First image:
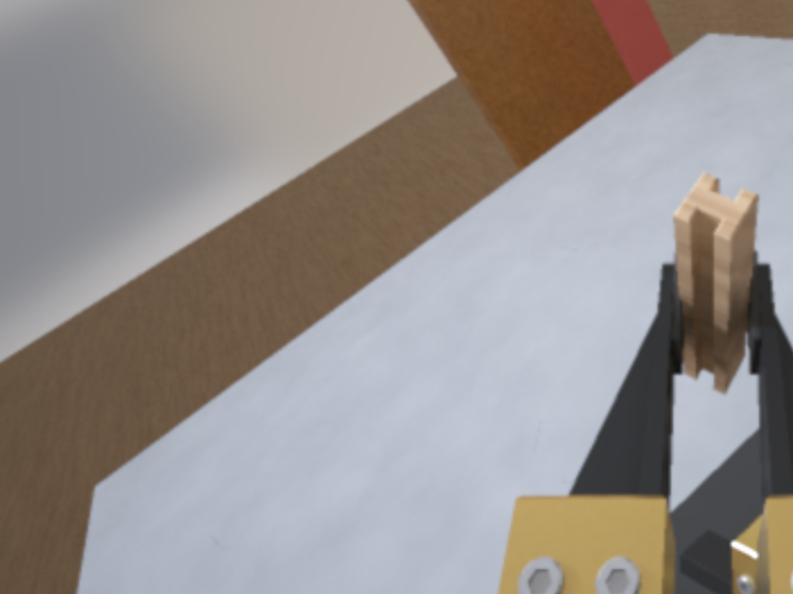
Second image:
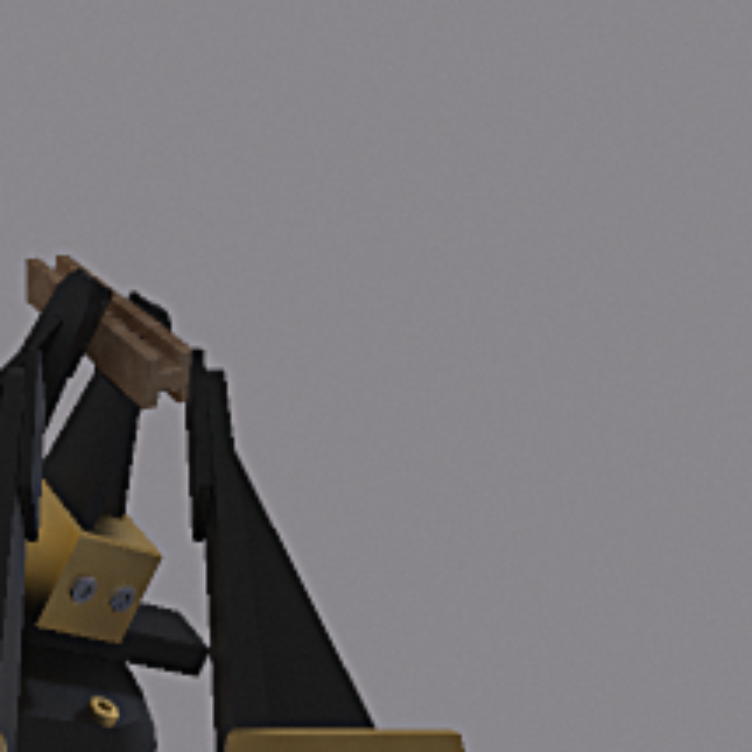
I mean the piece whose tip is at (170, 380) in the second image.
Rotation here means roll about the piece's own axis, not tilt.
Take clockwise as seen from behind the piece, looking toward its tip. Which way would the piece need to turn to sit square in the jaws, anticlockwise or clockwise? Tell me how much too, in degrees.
anticlockwise, 27°
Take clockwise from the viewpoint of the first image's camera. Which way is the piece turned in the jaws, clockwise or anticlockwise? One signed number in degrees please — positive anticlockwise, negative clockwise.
-27
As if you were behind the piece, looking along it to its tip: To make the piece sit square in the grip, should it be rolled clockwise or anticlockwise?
anticlockwise
